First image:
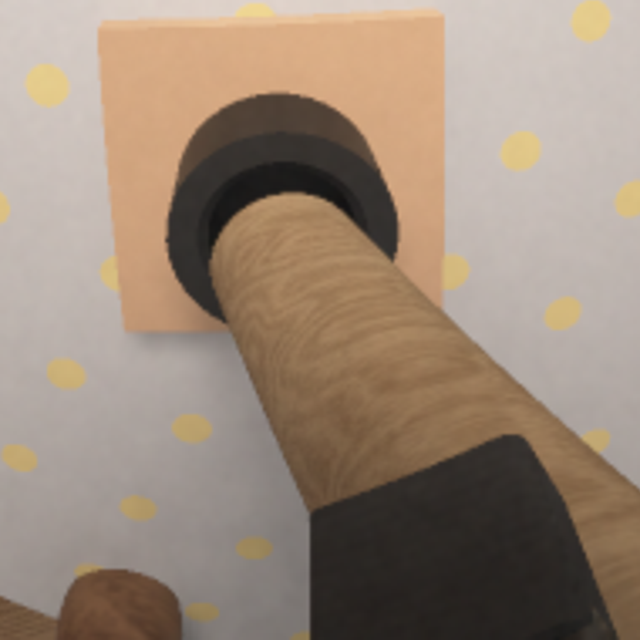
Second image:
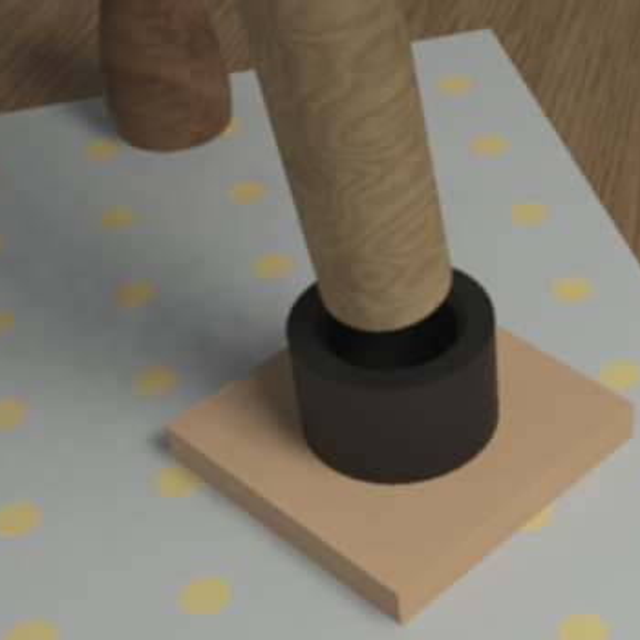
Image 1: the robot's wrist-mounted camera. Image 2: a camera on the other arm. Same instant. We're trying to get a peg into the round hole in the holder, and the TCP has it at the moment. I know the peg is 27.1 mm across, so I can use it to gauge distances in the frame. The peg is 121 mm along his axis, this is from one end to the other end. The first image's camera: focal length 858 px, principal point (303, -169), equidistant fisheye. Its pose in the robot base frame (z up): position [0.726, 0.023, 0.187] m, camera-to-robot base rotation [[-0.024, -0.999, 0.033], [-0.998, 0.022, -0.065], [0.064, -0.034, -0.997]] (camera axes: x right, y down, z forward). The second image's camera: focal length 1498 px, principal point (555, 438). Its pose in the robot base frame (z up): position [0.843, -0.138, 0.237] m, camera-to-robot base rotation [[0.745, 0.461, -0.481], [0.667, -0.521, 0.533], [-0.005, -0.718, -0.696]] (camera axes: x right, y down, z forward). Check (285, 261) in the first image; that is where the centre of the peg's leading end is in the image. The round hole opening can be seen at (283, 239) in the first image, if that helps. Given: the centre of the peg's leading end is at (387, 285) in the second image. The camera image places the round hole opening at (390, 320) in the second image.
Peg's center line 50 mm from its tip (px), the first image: (375, 394)
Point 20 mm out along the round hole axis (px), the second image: (382, 242)
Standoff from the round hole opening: 9.3 mm
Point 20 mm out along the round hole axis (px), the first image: (288, 289)
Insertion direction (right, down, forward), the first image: [-0.06, 0.03, 1.00]
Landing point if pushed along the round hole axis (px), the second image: (391, 320)
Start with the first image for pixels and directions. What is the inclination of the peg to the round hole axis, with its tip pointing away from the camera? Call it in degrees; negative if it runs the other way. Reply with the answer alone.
4
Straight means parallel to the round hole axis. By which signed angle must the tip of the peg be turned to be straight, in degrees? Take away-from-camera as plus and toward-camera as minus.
-4°
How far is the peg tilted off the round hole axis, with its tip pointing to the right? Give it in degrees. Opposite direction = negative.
-11
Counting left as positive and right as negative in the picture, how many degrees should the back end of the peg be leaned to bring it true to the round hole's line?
11°
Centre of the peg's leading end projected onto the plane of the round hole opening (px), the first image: (283, 239)
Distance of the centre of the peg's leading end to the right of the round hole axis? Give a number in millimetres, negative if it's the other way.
0.0
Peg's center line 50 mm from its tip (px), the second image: (343, 100)
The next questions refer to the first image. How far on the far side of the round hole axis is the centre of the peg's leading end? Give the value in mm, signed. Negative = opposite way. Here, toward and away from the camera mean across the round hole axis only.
-0.1
